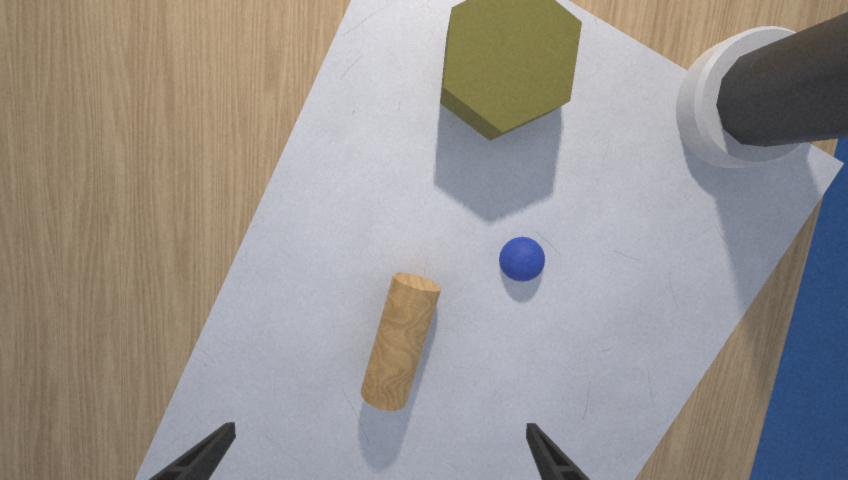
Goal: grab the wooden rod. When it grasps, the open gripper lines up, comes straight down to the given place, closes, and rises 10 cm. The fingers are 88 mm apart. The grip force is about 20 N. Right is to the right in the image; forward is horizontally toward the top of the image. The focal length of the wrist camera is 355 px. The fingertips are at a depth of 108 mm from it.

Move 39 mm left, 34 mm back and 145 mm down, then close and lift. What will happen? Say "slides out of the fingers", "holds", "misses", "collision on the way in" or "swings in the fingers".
collision on the way in
